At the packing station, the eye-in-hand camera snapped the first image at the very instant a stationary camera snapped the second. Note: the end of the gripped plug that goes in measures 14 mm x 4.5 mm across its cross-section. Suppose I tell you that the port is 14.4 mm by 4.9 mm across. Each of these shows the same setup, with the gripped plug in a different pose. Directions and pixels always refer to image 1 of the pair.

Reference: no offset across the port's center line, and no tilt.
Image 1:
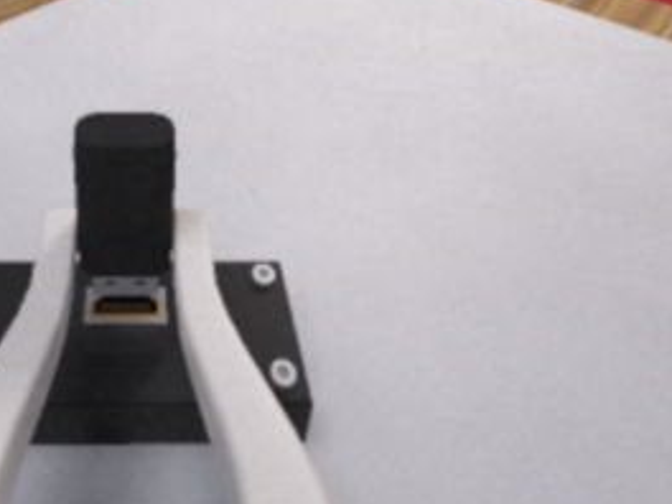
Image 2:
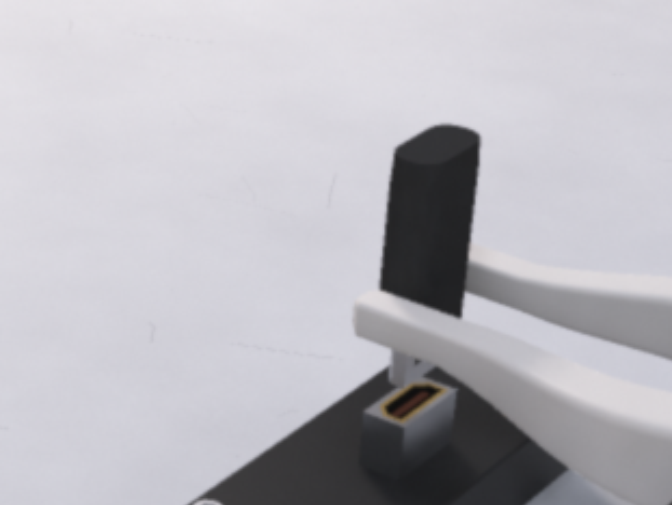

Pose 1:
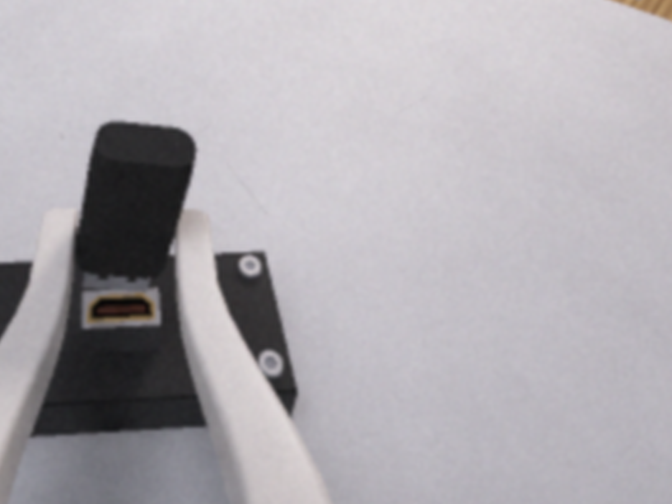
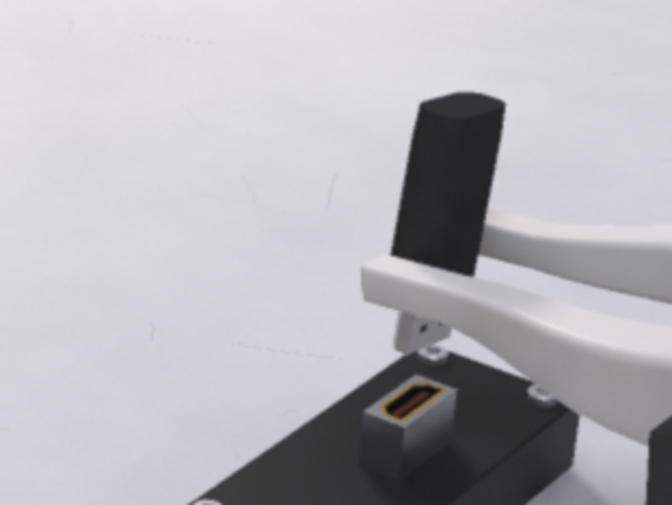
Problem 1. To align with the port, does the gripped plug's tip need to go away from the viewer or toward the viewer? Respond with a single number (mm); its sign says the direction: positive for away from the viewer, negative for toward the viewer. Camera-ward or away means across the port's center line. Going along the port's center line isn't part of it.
1.0
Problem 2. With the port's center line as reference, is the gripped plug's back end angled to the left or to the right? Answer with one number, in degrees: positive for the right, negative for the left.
8
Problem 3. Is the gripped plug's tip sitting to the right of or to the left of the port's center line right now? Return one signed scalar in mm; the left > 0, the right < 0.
1.4
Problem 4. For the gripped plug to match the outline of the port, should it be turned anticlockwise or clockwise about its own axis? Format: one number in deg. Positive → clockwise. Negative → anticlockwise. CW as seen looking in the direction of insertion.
-3
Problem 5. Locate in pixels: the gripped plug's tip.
[114, 280]

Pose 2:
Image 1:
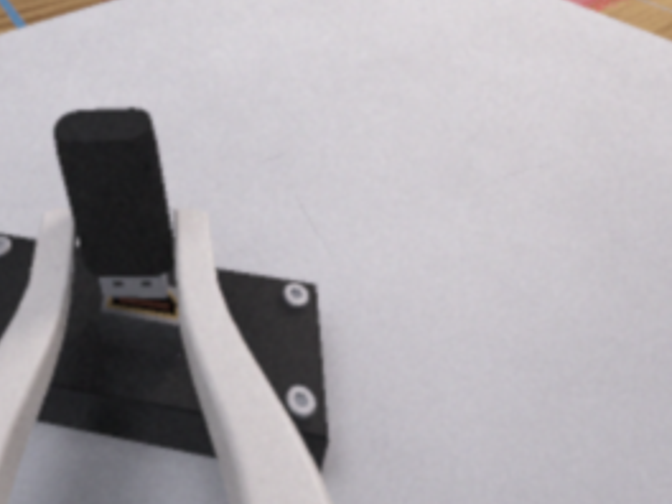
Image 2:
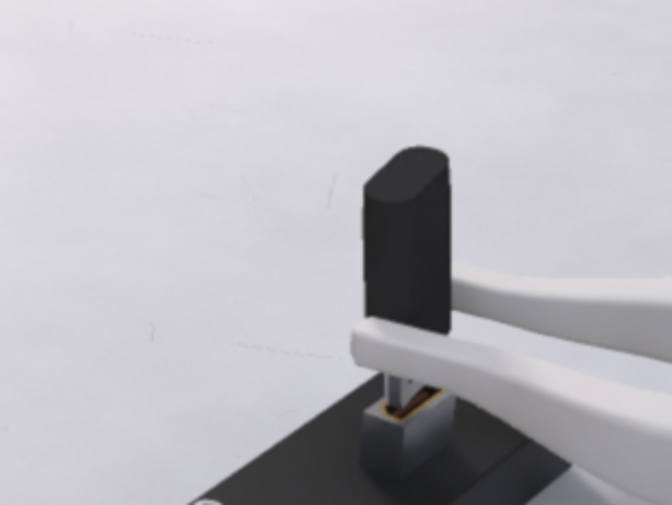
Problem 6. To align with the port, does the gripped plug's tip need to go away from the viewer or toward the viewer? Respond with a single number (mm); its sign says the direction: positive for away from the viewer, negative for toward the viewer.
0.1
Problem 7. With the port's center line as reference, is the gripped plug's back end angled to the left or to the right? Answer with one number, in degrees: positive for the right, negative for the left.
-9
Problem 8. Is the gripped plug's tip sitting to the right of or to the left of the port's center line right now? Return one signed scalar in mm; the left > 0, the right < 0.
1.8
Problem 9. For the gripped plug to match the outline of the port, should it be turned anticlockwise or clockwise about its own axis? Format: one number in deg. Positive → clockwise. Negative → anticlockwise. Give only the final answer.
3
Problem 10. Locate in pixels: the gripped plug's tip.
[136, 288]
